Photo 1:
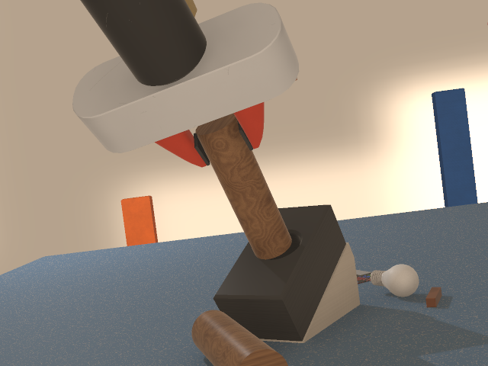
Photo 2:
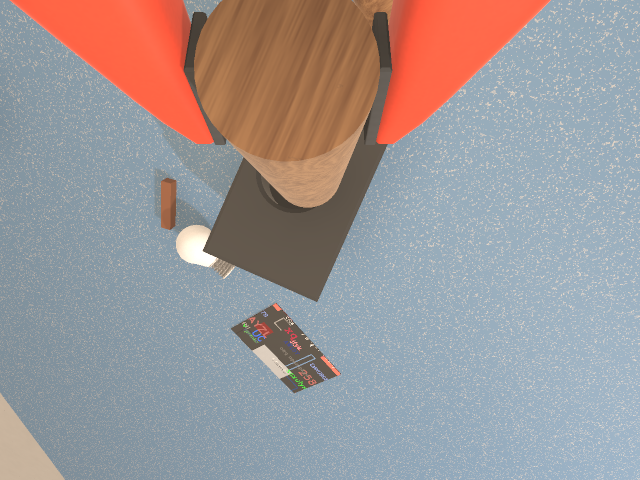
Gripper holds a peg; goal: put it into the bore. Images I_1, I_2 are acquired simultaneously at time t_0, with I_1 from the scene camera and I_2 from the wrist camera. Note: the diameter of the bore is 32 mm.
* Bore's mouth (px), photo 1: (280, 244)
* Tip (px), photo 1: (273, 246)
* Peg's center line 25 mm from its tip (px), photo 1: (261, 220)
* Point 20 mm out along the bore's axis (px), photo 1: (270, 223)
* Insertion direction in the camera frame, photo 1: [0.38, 0.81, 0.44]
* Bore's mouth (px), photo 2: (295, 173)
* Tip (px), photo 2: (307, 174)
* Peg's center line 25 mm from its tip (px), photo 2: (305, 164)
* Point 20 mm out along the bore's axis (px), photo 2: (291, 166)
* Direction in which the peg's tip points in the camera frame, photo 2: [0.00, -0.02, 1.00]
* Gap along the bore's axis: 0.2 mm
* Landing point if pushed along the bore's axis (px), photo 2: (307, 174)
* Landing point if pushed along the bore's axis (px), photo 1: (273, 246)
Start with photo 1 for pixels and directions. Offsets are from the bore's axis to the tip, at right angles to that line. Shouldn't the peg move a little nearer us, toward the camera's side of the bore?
Yes
